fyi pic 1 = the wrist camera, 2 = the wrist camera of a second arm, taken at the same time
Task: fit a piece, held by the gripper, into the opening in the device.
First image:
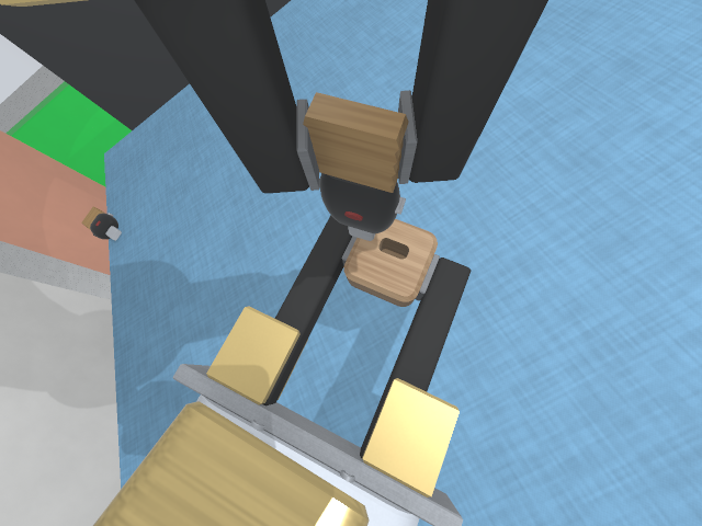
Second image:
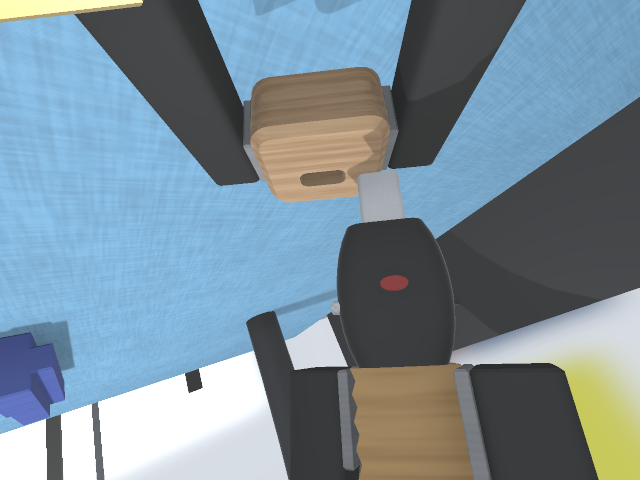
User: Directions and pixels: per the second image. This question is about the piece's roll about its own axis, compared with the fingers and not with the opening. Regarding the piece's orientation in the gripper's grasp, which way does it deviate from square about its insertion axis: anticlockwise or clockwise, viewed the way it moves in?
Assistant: Clockwise
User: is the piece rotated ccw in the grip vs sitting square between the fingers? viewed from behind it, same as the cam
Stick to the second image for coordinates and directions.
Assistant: no
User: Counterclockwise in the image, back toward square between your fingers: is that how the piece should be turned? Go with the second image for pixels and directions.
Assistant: Yes
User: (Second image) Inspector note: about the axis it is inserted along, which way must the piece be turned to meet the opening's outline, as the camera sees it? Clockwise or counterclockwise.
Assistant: clockwise
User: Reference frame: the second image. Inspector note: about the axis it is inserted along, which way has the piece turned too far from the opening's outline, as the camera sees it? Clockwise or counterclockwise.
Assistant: counterclockwise
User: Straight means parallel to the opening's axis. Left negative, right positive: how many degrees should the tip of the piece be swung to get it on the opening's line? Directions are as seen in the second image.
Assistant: -2°
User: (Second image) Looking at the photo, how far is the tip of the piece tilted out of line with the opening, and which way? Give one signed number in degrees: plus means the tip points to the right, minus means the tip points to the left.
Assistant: 2°
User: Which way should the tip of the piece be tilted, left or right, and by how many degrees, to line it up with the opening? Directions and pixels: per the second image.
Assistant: Left, 2 degrees
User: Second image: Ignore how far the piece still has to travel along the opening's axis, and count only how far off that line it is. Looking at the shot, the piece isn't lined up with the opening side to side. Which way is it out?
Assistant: Right
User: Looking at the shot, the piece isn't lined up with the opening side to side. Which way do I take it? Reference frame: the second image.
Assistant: Left
